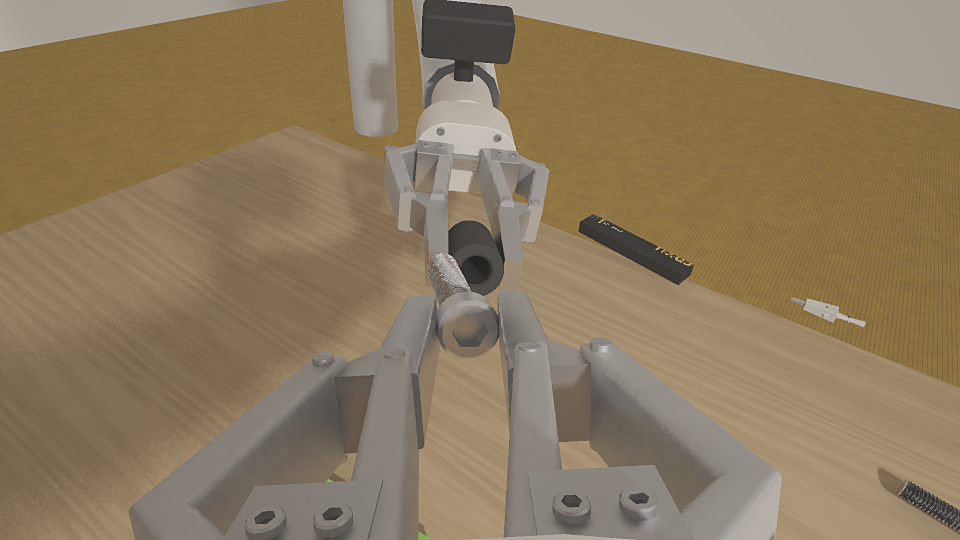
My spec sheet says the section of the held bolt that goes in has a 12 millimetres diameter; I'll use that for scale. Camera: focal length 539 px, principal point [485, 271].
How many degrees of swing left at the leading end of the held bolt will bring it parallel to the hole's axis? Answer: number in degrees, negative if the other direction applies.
-6

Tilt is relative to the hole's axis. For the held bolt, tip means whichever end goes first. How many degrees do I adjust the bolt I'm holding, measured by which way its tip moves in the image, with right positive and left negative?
6°

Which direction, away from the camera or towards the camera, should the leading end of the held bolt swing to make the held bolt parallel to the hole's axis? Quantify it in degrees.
1° towards

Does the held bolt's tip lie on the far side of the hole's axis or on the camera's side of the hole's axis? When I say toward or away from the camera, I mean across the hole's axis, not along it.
Camera's side

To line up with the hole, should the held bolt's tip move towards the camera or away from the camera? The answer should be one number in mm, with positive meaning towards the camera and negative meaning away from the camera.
-10.5

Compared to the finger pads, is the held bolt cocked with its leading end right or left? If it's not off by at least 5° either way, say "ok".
Left
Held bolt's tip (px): [441, 266]
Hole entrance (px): [476, 271]
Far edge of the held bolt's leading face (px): [444, 280]
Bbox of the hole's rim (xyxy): [460, 256, 491, 285]
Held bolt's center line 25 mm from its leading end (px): [450, 287]
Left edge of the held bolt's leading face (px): [427, 269]
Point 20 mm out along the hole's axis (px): [480, 287]
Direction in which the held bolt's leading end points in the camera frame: [-0.20, -0.30, 0.93]
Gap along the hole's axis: 16.5 mm
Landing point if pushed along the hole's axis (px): [440, 254]
